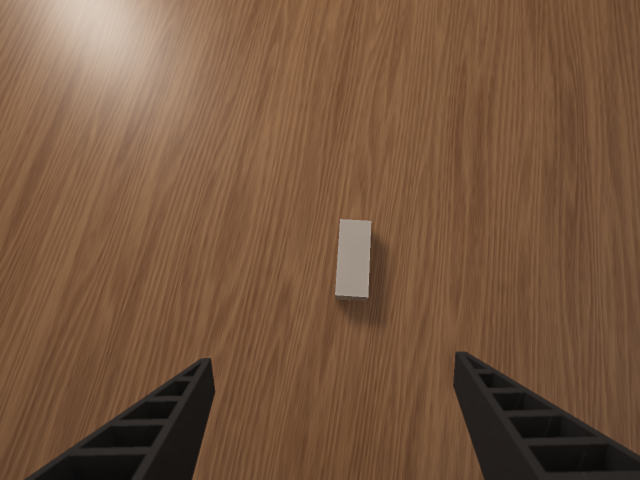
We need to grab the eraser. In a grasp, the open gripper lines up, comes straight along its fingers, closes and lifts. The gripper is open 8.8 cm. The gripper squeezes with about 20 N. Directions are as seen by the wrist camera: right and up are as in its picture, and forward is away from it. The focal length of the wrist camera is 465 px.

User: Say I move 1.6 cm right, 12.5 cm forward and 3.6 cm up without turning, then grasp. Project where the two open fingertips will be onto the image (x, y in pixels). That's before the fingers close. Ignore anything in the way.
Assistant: (282, 261) and (421, 257)

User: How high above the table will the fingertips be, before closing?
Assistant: 1.1 cm

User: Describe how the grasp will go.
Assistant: It's held firmly, and lifts cleanly.
